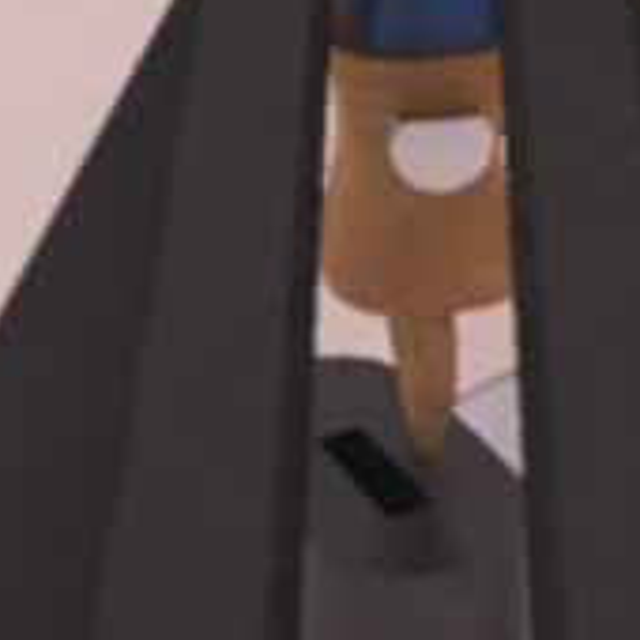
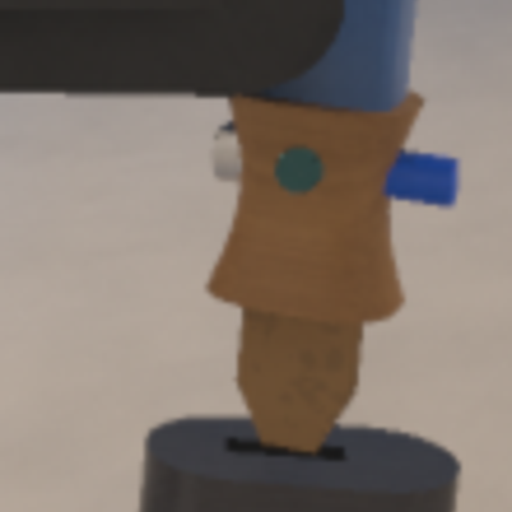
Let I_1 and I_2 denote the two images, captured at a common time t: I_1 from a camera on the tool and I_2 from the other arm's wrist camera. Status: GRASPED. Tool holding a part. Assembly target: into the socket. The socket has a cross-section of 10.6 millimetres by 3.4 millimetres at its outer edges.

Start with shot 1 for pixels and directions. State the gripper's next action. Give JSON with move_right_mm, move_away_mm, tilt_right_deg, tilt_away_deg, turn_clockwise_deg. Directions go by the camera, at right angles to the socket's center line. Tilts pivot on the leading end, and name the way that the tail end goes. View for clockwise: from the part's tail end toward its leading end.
{"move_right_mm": -3.3, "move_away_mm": -1.9, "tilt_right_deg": 0, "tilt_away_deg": 0, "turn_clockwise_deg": -18}
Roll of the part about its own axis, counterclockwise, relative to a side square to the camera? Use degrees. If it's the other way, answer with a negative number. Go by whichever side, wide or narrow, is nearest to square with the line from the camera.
11
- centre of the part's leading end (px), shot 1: [421, 430]
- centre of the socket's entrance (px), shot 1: [373, 471]
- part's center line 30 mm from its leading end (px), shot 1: [416, 20]
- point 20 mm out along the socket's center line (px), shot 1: [365, 203]
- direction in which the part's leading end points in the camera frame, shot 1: [0.01, 0.95, 0.33]
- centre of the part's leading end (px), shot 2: [290, 445]
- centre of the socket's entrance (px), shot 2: [285, 449]
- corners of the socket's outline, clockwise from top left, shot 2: [224, 437], [344, 447], [346, 461], [224, 451]
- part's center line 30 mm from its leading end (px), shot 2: [323, 105]
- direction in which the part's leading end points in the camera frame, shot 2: [-0.10, 0.98, 0.16]
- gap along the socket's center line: 1.8 mm
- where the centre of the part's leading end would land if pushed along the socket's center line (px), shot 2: [288, 465]
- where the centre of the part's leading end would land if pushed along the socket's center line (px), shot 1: [422, 453]
